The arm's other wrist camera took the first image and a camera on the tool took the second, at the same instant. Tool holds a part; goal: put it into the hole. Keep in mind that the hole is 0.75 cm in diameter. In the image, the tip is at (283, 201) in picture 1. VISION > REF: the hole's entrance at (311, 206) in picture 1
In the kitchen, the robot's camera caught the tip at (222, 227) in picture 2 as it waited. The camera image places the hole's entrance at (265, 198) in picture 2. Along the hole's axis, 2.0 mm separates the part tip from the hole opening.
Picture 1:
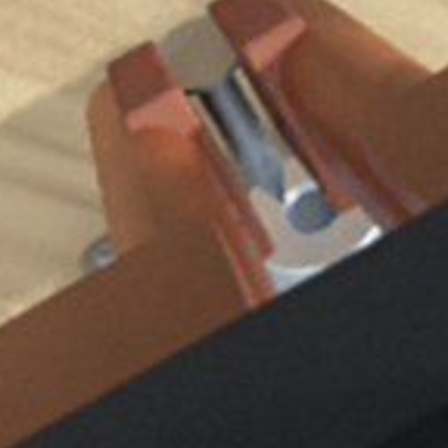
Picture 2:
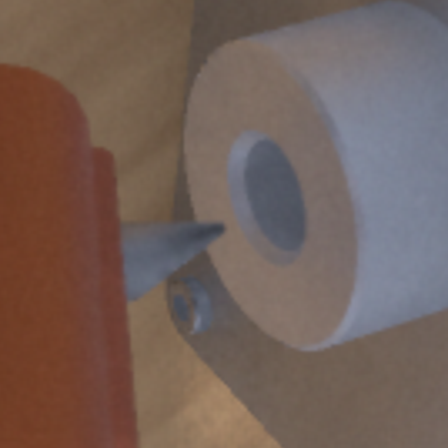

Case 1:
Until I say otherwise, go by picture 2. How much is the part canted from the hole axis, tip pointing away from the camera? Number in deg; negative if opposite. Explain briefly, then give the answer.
If it were straight, the part would be seen about 62° from end-on
It's seen about 59° from end-on
Its back end leans 62 - 59 = 3° closer to the camera, so its tip points farther from the camera
So: 3
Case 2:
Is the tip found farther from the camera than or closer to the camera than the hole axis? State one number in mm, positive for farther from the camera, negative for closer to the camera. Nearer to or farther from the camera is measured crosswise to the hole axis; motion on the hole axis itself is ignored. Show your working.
Picture 2: tip at (222, 227), hole at (265, 198)
Picture 1: tip at (283, 201), hole at (311, 206)
Let g be the gap along the axis, d the offset away from picture 2's camera, and s the offset downward in picture 2
s ≈ 1.0 mm
In picture 2 it looks 3.2 mm out along the axis: 0.87 g + 0.49 d = 3.2
In picture 1 it looks -2.8 mm across the axis (right is positive): -0.69 d - 0.72 s = -2.8
Solving: g = 2.0 mm, d = 3.0 mm
So: 3.0
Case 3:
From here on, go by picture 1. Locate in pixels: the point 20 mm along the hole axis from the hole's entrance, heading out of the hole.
(255, 110)
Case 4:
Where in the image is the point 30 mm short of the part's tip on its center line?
(200, 58)
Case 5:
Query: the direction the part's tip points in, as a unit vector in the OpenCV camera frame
[0.44, 0.60, 0.67]
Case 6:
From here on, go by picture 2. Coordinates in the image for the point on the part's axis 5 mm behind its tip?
(159, 249)
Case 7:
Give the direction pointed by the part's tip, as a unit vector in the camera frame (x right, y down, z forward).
[0.88, -0.30, 0.37]
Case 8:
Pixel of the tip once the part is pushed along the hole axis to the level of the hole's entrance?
(247, 219)
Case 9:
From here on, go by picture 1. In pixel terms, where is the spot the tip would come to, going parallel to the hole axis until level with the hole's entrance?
(288, 209)
